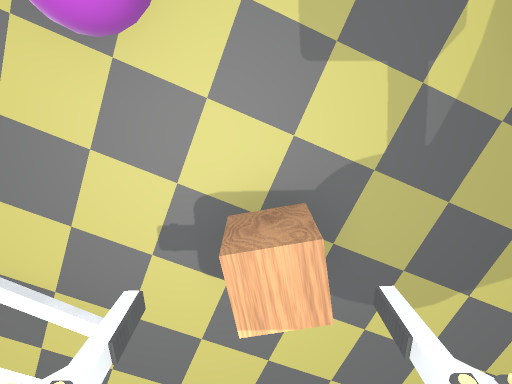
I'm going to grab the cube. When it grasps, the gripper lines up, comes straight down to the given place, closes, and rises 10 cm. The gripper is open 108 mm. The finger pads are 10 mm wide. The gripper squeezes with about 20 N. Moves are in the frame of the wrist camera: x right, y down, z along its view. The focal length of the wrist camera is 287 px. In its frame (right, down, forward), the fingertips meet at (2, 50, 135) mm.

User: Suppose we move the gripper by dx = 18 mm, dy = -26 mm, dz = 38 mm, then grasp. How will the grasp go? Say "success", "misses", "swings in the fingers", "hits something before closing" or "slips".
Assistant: success

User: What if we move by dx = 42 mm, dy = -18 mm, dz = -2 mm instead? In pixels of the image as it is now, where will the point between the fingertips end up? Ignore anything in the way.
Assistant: (350, 260)

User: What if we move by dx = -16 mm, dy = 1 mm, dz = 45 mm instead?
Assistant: (233, 272)

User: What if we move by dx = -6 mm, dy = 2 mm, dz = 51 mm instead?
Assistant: (249, 272)

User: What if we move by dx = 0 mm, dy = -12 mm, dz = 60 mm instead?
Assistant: (258, 248)

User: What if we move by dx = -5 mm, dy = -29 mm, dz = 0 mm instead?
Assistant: (247, 235)

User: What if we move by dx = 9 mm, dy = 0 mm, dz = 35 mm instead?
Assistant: (274, 276)

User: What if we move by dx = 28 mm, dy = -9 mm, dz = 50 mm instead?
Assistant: (302, 255)

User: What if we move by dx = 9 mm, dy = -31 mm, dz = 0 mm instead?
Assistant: (277, 231)
